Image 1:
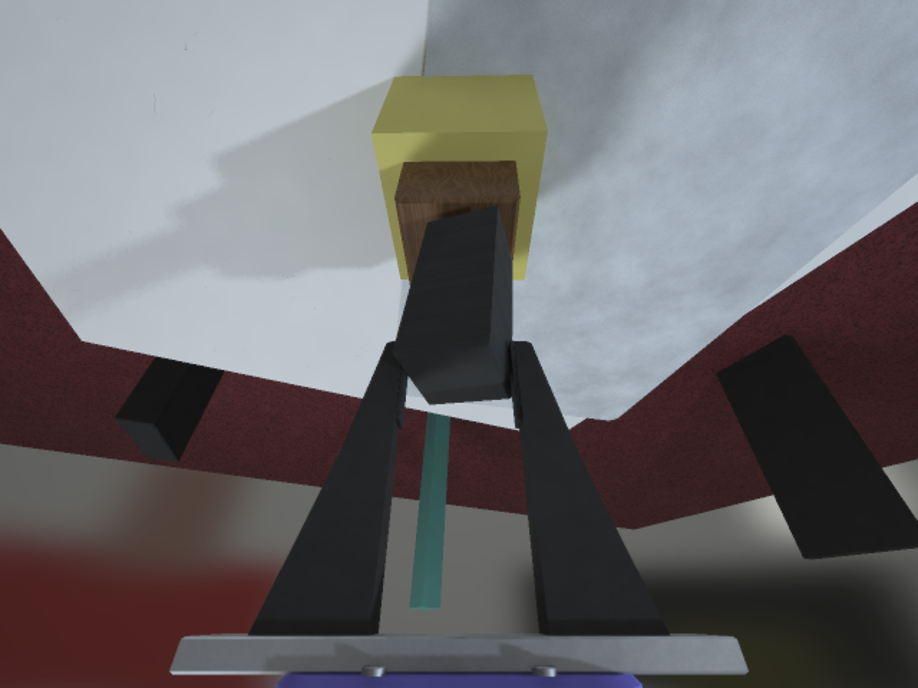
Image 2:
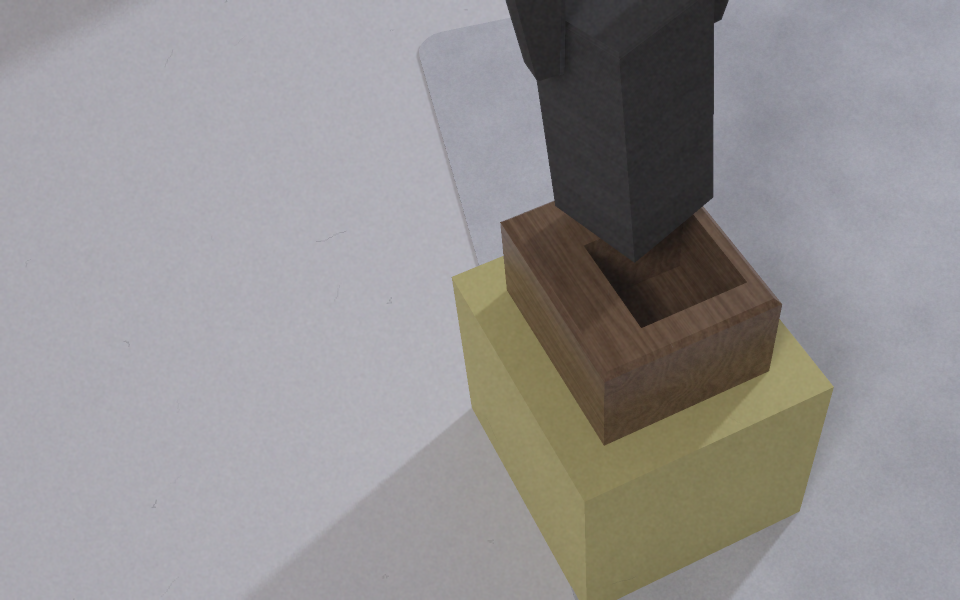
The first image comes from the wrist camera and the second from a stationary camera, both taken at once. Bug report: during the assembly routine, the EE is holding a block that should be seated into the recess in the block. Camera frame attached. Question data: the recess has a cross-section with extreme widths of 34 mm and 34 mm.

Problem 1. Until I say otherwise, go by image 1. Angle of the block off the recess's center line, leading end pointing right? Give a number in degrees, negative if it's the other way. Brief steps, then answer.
Leading end at [472, 243]
50 mm back along its center line: [462, 320]
If it were straight, that would be at [470, 323]
The difference has a component of 8.5 px left
At about 2.59 px/mm, that's 8.5 / 2.59 = 3.3 mm
Its back end leans asin(3.3 / 50) = 4° that way, so its leading end points right
Answer: 4
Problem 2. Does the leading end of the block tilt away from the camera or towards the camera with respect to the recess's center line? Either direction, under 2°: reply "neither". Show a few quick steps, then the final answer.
If it were straight, the block would be seen about 37° from end-on
It's seen about 36° from end-on
Its back end leans 37 - 36 = 1° towards the camera, so its leading end points away from the camera
Answer: neither
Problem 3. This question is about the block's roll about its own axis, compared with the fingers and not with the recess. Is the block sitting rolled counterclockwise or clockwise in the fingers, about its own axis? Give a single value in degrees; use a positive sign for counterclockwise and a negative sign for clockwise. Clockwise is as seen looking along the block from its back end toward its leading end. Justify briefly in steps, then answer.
Across its leading end, its midline runs from [442, 249] to [503, 236]
Square in the fingers, that would run from [440, 241] to [504, 245]
So it's rolled about 18° counterclockwise
Answer: 18
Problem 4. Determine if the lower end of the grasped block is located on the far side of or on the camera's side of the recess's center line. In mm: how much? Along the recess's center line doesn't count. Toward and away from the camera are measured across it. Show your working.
Image 1: leading end at [472, 243], recess at [470, 267]
Image 2: leading end at [633, 204], recess at [663, 263]
Let g be the gap along the axis, d the offset away from image 1's camera, and s the offset to the right in image 1
s ≈ 0.7 mm
In image 1 it looks -11.1 mm out along the axis: 0.65 g + 0.76 d = -11.1
In image 2 it looks 16.8 mm out along the axis: 0.64 g - 0.65 d + 0.41 s = 16.8
Solving: g = 5.9 mm, d = -19.6 mm
Answer: 19.6 mm to the camera's side
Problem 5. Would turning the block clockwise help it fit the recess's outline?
Yes.
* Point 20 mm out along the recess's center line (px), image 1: [469, 294]
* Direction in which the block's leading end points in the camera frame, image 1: [0.10, -0.77, 0.63]
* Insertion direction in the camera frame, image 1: [0.03, -0.79, 0.61]
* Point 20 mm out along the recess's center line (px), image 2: [666, 217]
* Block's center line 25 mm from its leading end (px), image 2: [629, 143]
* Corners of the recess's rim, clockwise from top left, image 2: [583, 245], [684, 203], [747, 282], [641, 328]
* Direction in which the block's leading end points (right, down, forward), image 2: [0.15, 0.60, 0.78]
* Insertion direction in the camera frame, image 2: [0.08, 0.61, 0.79]
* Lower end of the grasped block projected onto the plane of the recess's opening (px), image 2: [633, 217]
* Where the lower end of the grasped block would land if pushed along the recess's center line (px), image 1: [472, 235]
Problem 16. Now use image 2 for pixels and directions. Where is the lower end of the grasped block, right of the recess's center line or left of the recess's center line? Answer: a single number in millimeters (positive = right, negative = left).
-9.5
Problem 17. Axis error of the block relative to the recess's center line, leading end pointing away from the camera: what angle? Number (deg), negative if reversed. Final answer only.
1
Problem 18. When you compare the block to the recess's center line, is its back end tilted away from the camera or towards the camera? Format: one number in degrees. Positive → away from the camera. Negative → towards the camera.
-1
